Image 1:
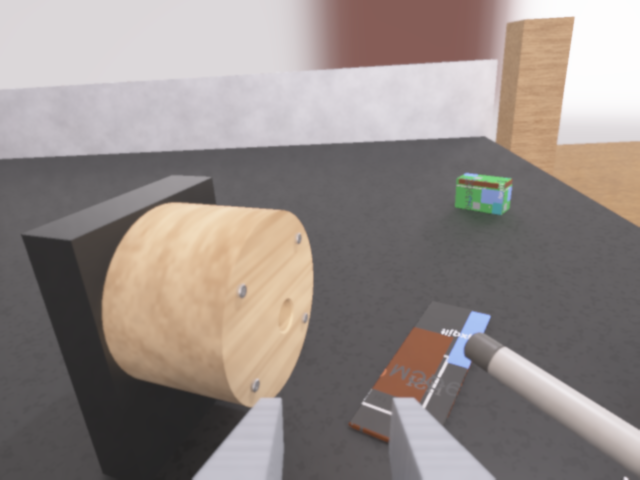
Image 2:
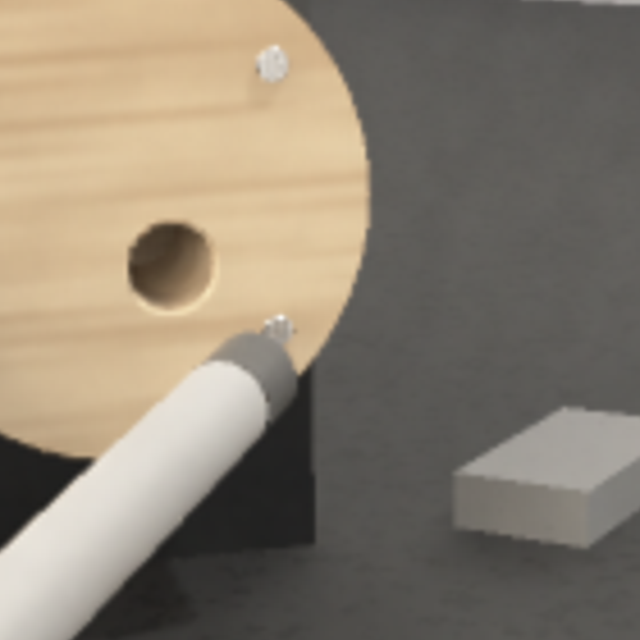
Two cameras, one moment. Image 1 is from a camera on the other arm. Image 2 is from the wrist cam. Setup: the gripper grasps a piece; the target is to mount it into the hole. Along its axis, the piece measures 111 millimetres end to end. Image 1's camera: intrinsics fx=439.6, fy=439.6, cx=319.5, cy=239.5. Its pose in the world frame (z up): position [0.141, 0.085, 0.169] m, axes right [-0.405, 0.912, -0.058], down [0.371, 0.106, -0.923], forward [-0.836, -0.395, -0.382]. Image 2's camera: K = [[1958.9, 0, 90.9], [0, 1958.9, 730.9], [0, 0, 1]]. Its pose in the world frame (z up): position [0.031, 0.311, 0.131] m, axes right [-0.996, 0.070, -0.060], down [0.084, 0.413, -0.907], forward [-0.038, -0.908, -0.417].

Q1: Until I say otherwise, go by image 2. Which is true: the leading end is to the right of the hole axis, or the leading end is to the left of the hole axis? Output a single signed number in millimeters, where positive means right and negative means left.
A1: -1.5

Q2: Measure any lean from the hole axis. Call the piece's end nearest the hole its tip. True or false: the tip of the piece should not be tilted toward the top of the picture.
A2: True

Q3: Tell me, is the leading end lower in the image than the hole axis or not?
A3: no

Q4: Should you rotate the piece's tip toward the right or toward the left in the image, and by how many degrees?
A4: Toward the left, 32°

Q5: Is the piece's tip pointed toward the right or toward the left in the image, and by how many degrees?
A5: Toward the right, 32°
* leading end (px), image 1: (471, 343)
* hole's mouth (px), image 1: (286, 315)
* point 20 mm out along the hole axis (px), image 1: (329, 322)
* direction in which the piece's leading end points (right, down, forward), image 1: [-0.59, -0.38, 0.71]
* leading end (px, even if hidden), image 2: (257, 372)
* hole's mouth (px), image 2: (172, 268)
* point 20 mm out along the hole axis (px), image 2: (193, 294)
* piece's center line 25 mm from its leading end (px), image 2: (177, 452)
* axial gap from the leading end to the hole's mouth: 75.8 mm
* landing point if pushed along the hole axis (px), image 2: (163, 255)
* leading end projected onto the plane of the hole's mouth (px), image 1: (284, 313)

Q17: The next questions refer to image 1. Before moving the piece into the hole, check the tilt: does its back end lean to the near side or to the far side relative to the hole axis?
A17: near side

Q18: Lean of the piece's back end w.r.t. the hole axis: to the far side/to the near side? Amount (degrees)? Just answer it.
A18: 24° to the near side
